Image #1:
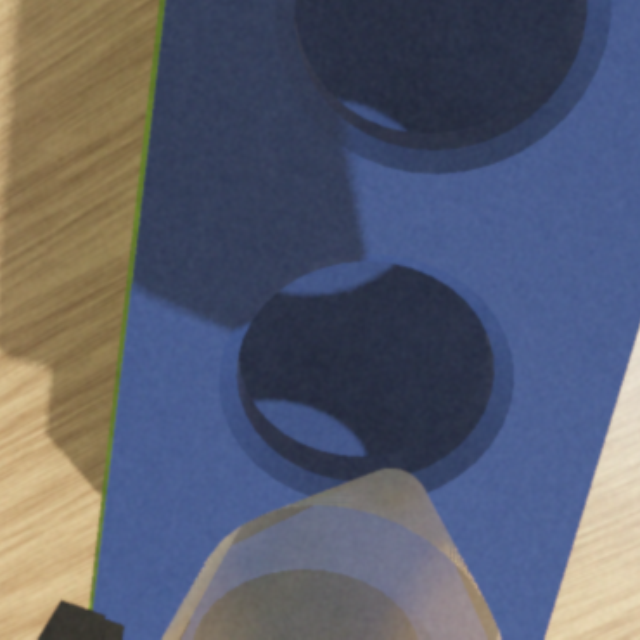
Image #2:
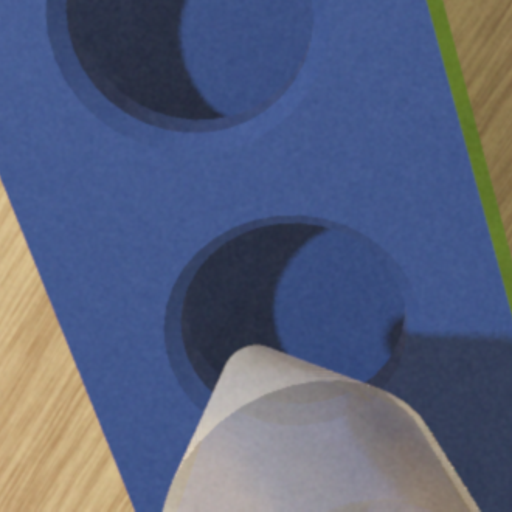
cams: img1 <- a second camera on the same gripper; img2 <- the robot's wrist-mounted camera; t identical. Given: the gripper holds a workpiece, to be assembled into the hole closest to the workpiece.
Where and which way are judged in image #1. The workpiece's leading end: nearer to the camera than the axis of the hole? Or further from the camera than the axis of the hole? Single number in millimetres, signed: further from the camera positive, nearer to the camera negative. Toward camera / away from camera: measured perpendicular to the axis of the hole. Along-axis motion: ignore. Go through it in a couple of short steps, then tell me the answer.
Image #1: leading end at (394, 498), hole at (365, 385)
Image #2: leading end at (252, 372), hole at (293, 334)
Let g be the gap along the axis, d the offset away from image #1's camera, and s the offset to the right in image #1
s ≈ 1.8 mm
In image #1 it looks 12.3 mm out along the axis: 0.55 g + 0.83 d - 0.01 s = 12.3
In image #2 it looks 4.7 mm out along the axis: 0.51 g - 0.69 d + 0.52 s = 4.7
Solving: g = 14.5 mm, d = 5.2 mm
=> 5.2
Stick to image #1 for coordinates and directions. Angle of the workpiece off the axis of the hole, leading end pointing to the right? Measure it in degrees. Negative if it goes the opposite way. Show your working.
Leading end at (394, 498)
20 mm back along its center line: (356, 610)
If it were straight, that would be at (412, 638)
The difference has a component of 52.8 px to the left
At about 10.76 px/mm, that's 52.8 / 10.76 = 4.9 mm
Its tail end leans asin(4.9 / 20) = 14° that way, so its leading end points to the right
=> 14
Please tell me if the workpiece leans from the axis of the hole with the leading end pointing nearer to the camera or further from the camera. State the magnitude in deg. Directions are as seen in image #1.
further, 9°
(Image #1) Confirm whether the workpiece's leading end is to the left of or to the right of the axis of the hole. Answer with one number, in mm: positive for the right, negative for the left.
1.8
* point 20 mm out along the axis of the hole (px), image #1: (377, 494)
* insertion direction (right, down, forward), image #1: [0.02, -0.37, 0.93]
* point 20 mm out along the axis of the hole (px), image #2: (285, 423)
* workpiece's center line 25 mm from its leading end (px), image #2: (305, 505)
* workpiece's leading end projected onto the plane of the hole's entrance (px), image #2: (261, 312)
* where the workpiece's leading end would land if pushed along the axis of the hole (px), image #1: (385, 419)
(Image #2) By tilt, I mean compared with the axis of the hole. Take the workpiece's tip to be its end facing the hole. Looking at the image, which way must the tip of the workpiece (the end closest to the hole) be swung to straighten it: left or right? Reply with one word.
right
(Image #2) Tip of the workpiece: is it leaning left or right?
Left.
